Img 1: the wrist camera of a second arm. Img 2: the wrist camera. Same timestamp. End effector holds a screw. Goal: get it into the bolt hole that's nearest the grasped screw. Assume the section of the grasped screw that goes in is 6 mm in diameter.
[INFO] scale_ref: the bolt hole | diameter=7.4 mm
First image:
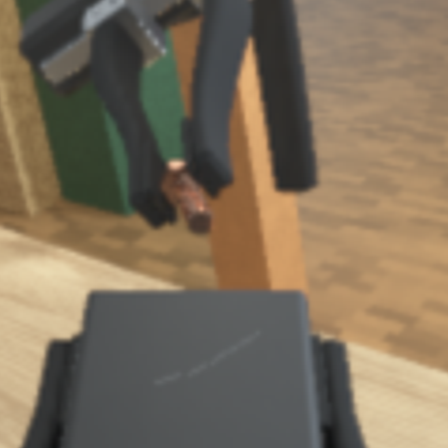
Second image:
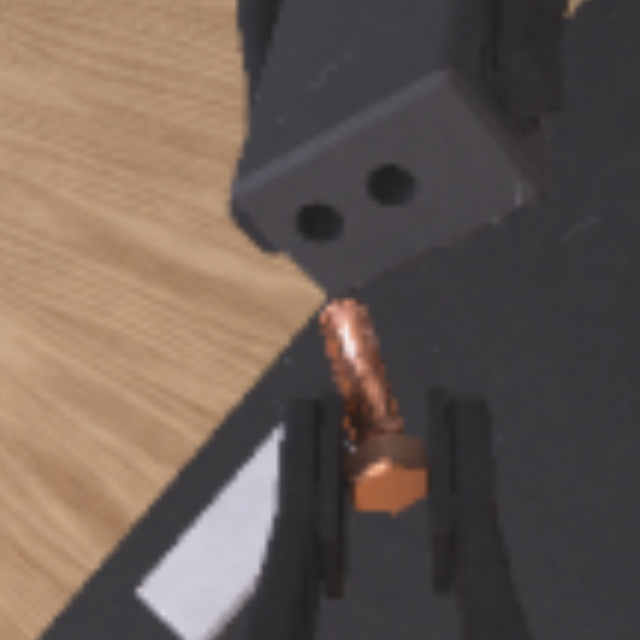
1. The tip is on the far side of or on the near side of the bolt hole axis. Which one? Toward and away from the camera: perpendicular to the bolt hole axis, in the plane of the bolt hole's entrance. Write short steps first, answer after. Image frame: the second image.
The second image: tip at x=343, y=314, bolt hole at x=391, y=186
The first image: tip at x=200, y=223, bolt hole at x=187, y=331
Let g be the gap along the axis, d the offset away from the second image's camera, and s the offset to the right in the second image
s ≈ -3.8 mm
In the second image it looks 16.7 mm out along the axis: 0.62 g + 0.79 d + 0.01 s = 16.7
In the first image it looks 22.7 mm out along the axis: 0.7 g - 0.5 d - 0.52 s = 22.7
Solving: g = 28.7 mm, d = -1.3 mm
Final answer: Near side
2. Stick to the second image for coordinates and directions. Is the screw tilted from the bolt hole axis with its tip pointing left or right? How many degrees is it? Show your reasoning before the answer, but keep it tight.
Tip at x=343, y=314
20 mm back along its center line: x=377, y=438
If it were straight, that would be at x=325, y=431
The difference has a component of 53.1 px right
At about 8.69 px/mm, that's 53.1 / 8.69 = 6.1 mm
Its back end leans asin(6.1 / 20) = 18° that way, so its tip points left
Final answer: 18 degrees left
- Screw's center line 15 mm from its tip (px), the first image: x=189, y=197
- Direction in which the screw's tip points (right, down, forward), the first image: [0.19, 0.40, -0.90]
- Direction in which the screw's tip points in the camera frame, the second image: [-0.22, -0.70, 0.68]
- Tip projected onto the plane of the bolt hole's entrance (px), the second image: x=365, y=175
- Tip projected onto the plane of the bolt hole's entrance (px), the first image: x=197, y=317
